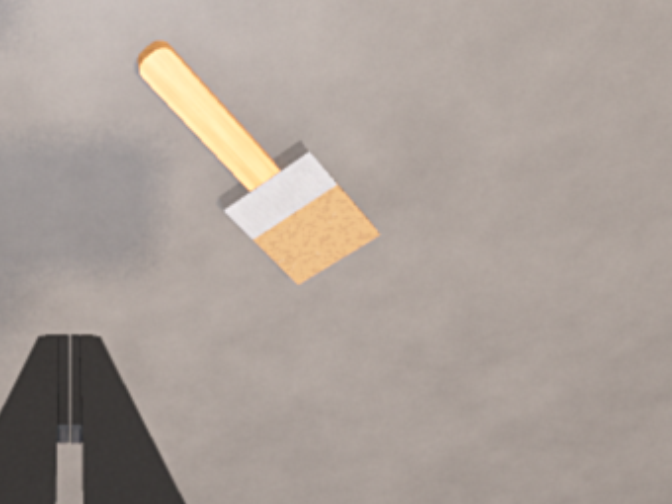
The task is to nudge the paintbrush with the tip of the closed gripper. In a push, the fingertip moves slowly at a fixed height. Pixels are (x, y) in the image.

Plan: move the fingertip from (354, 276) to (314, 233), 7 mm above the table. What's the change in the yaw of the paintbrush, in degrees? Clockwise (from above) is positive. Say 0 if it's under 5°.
0
